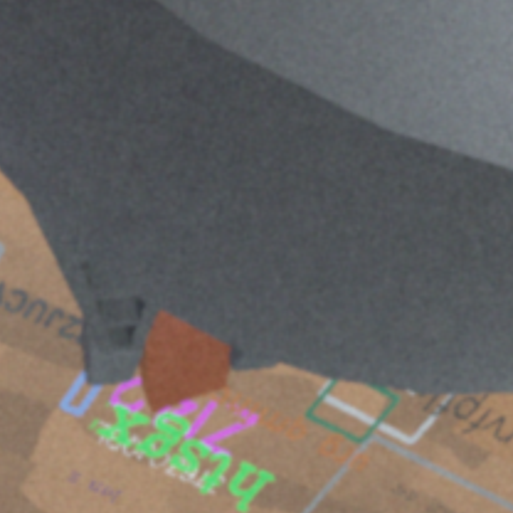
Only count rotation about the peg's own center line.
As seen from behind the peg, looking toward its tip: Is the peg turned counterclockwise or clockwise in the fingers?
Counterclockwise
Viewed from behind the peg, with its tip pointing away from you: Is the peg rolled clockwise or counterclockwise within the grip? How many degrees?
Counterclockwise, 13°
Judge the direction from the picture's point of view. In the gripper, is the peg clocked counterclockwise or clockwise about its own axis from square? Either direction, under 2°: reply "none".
Counterclockwise
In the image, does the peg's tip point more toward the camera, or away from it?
Away
